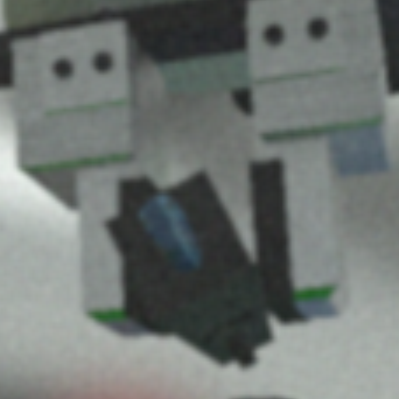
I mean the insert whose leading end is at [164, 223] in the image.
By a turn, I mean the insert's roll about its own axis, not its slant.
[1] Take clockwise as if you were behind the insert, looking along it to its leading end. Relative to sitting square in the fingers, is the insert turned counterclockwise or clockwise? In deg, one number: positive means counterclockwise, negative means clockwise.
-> -23
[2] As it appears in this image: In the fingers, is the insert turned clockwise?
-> no
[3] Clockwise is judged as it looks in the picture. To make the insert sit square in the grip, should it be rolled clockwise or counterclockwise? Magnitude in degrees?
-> 23 degrees clockwise
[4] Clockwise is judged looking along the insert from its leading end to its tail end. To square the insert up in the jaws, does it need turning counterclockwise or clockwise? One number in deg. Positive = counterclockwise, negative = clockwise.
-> -23
